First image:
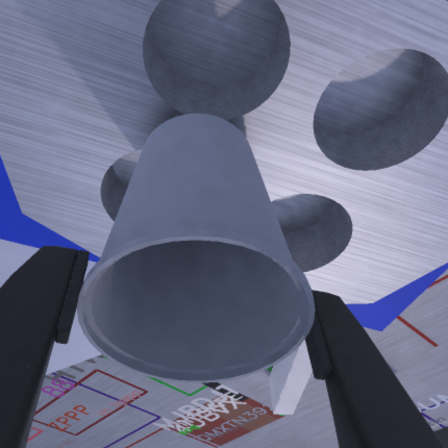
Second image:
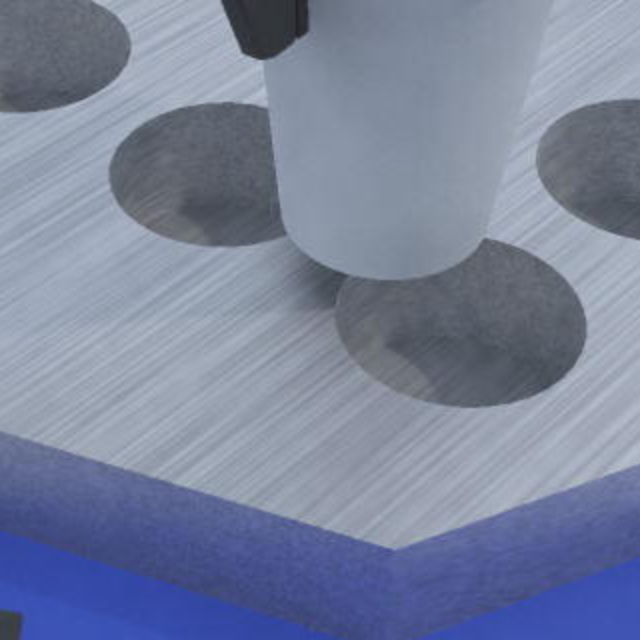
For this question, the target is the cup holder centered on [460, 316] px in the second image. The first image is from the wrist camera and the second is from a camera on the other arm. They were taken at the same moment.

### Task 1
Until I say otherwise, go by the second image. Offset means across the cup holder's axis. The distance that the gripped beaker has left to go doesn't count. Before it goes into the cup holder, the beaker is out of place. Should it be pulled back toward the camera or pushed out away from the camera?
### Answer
Pulled back

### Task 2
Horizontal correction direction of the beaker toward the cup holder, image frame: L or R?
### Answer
R

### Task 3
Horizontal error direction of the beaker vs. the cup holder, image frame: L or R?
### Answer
L
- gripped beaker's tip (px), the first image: (196,163)
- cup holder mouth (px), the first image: (159,197)
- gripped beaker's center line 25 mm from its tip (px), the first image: (196,218)
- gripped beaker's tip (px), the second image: (384,210)
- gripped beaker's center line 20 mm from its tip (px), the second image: (393,106)
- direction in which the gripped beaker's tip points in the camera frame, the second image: [-0.01, 0.65, 0.76]
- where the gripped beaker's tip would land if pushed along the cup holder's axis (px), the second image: (382,237)
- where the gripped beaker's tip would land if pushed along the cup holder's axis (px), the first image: (197,153)
